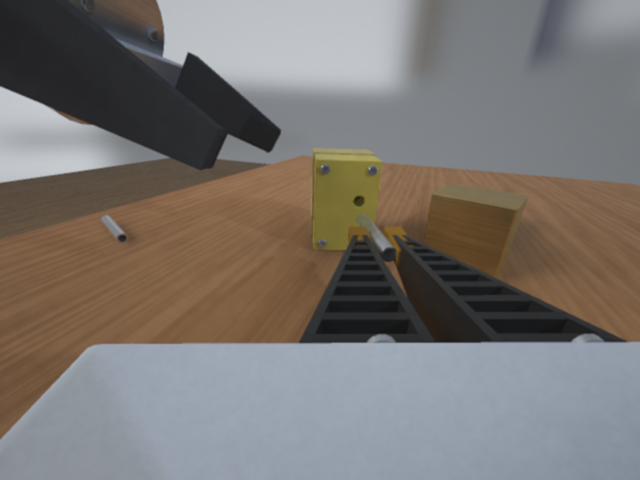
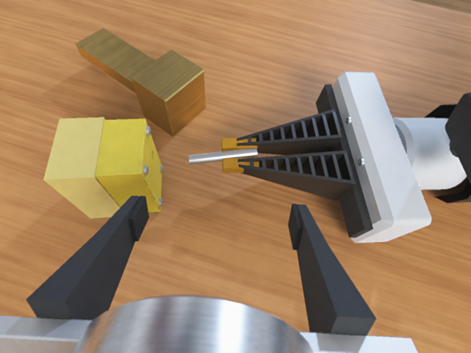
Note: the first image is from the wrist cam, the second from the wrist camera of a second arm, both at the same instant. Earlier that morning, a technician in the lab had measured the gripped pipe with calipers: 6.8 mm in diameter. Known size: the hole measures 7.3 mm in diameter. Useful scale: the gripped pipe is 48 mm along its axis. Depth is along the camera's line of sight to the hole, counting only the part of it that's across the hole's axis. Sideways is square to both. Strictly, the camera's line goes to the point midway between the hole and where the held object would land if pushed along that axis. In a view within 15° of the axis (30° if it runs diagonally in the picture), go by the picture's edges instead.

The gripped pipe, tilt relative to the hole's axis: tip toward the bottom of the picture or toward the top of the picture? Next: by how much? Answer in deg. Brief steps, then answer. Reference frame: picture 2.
Tip at (189, 159)
30 mm back along its center line: (231, 155)
If it were straight, that would be at (232, 157)
The difference has a component of 2.5 px toward the top of the picture
At about 1.41 px/mm, that's 2.5 / 1.41 = 1.8 mm
Its rear end leans asin(1.8 / 30) = 3° that way, so its tip points toward the bottom of the picture
=> 3° down

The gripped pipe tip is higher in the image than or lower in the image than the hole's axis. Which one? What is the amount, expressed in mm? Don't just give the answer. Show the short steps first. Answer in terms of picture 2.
Tip at (189, 159), hole at (153, 156)
Gap along the axis ≈ 24.3 mm
Pushed straight in, it lands at (153, 161)
Its miss has a component of 5.4 px toward the bottom of the picture
Scale that way ≈ 1.46 px/mm
Offset = 5.4 / 1.46 = 3.7 mm
=> 3.7 mm lower

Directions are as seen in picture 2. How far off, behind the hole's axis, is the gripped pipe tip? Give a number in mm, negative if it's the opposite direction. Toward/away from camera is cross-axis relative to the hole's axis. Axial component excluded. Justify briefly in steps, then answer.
Picture 2: tip at (189, 159), hole at (153, 156)
Picture 1: tip at (361, 219), hole at (359, 201)
Let g be the gap along the axis, d the offset away from picture 2's camera, and s the offset downward in picture 2
s ≈ 3.7 mm
In picture 2 it looks 24.1 mm out along the axis: 0.98 g + 0.19 d = 24.1
In picture 1 it looks 8.9 mm out along the axis: 0.33 g + 0.94 d - 0.05 s = 8.9
Solving: g = 24.4 mm, d = 1.1 mm
=> 1.1

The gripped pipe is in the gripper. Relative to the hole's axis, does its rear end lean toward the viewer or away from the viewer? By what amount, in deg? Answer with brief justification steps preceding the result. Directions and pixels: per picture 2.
If it were straight, the gripped pipe would be seen about 86° from end-on
It's seen about 86° from end-on
Its rear end leans 86 - 86 = 0°
=> 0°

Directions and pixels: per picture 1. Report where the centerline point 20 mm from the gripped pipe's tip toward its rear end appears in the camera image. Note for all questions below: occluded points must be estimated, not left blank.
(371, 231)

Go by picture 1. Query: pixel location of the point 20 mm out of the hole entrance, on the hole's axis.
(365, 211)

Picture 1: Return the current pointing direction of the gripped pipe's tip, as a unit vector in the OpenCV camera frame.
[-0.09, -0.36, 0.93]

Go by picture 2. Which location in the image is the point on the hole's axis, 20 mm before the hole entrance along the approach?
(182, 154)

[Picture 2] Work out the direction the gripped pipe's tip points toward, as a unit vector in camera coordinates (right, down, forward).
[-0.99, 0.11, -0.08]

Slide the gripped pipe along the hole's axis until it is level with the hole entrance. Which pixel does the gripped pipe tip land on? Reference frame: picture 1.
(354, 206)
